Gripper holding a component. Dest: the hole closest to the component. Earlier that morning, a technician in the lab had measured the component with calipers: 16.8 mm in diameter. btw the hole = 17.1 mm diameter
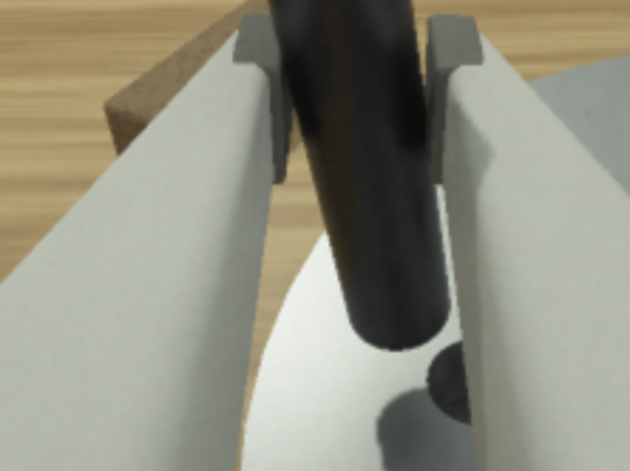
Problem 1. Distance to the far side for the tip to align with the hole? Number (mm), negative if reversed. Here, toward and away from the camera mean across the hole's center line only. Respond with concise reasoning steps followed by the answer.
Tip at [399, 310], hole at [477, 380]
Gap along the axis ≈ 12.1 mm
Pushed straight in, it lands at [402, 358]
Its miss has a component of 20.9 px to the far side
Scale that way ≈ 4.97 px/mm
Offset = 20.9 / 4.97 = 4.2 mm
=> -4.2

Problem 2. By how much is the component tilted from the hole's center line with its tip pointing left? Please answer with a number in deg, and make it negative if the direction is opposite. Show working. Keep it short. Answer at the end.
Tip at [399, 310]
50 mm back along its center line: [354, 73]
If it were straight, that would be at [385, 50]
The difference has a component of 29.0 px left
At about 7.8 px/mm, that's 29.0 / 7.8 = 3.7 mm
Its top leans asin(3.7 / 50) = 4° that way, so its tip points right
=> -4

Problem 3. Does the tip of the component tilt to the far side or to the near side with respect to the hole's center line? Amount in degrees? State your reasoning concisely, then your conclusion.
Tip at [399, 310]
50 mm back along its center line: [354, 73]
If it were straight, that would be at [385, 50]
The difference has a component of 20.2 px to the near side
At about 4.27 px/mm, that's 20.2 / 4.27 = 4.7 mm
Its top leans asin(4.7 / 50) = 5° that way, so its tip points to the far side
=> Far side, 5°
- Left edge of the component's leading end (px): [356, 312]
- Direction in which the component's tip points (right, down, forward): [0.14, 0.76, 0.64]
